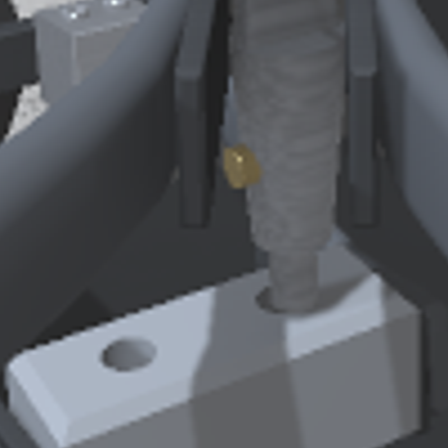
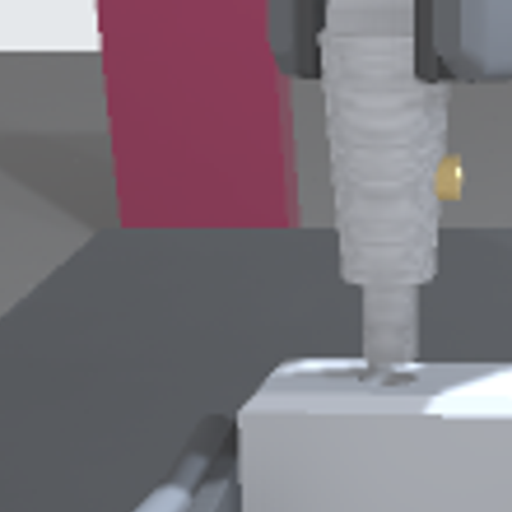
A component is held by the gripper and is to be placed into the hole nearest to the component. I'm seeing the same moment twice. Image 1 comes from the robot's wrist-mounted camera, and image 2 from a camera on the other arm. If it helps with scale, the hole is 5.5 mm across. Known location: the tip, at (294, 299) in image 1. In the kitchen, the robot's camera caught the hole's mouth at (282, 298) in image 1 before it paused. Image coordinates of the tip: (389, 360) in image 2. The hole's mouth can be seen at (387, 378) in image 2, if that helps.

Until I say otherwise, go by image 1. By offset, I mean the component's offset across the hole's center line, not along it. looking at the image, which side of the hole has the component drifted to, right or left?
right
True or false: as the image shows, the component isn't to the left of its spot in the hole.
True
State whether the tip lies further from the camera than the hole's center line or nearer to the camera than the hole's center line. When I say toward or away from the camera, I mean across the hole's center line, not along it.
nearer
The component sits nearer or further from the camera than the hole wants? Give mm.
Nearer, 2 mm.
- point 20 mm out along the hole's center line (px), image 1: (278, 124)
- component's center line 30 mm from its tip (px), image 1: (287, 29)
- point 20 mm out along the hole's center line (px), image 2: (385, 157)
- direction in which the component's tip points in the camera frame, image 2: [-0.01, 0.98, 0.17]
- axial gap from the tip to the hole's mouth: 1 mm
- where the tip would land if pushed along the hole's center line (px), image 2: (389, 371)
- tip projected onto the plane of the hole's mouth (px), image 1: (294, 309)
